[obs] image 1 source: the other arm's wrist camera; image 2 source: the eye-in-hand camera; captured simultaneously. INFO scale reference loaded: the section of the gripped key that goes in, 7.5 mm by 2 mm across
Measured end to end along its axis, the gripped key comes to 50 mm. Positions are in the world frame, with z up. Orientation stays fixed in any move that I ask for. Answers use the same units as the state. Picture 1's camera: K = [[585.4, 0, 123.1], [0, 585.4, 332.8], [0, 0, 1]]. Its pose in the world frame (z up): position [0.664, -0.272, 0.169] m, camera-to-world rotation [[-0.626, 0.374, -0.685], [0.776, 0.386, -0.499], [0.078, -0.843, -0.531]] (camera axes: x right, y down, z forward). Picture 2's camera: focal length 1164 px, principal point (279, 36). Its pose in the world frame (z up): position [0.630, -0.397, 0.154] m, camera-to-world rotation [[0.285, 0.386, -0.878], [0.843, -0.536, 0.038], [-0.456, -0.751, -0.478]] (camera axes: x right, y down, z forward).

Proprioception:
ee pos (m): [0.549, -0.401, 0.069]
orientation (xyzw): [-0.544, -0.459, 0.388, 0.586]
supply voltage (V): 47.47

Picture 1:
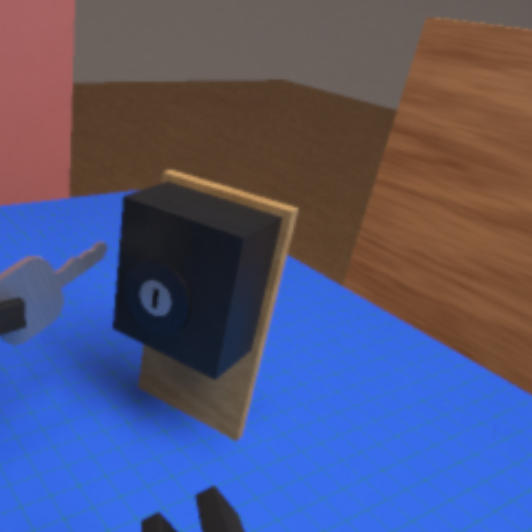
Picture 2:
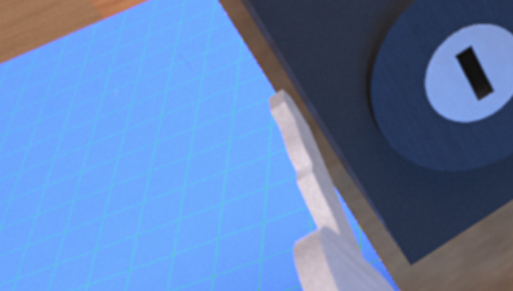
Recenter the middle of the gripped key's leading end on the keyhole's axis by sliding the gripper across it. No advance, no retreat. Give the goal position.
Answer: [0.549, -0.378, 0.055]
